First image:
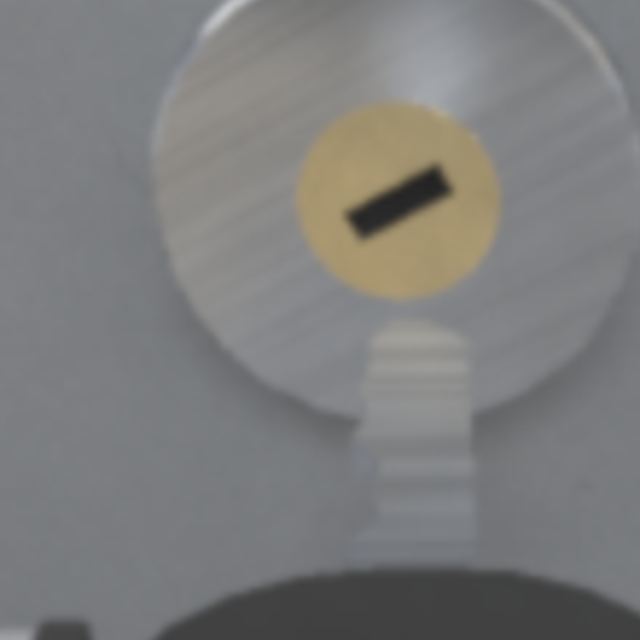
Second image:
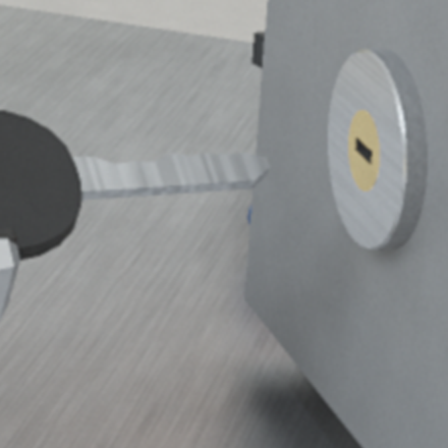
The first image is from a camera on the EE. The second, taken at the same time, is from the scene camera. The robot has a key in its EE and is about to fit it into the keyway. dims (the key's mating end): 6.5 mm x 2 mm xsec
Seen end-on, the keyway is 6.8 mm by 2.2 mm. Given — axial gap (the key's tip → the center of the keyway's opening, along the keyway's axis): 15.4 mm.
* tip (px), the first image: (409, 335)
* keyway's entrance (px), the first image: (398, 202)
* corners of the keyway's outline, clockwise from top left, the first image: (342, 212), (437, 161), (455, 192), (360, 243)
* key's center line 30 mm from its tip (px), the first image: (409, 613)
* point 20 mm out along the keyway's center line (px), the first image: (389, 341)
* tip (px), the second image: (266, 166)
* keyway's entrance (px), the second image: (363, 150)
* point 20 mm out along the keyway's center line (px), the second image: (237, 155)
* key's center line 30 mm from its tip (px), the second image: (65, 179)
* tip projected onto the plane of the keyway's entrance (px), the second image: (362, 162)
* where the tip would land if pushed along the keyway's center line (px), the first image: (414, 229)
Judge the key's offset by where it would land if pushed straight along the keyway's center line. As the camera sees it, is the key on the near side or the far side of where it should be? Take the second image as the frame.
the far side
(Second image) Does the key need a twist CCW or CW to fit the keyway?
It needs a 28° twist CCW.
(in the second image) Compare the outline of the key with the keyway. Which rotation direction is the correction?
Counterclockwise
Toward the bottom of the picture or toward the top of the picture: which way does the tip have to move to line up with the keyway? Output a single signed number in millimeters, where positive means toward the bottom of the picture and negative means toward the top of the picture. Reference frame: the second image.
-2
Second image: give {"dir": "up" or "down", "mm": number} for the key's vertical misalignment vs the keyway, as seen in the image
{"dir": "down", "mm": 2}
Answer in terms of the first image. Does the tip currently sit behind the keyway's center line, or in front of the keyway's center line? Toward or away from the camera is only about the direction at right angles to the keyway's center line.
behind
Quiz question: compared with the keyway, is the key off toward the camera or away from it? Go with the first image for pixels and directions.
Away from it
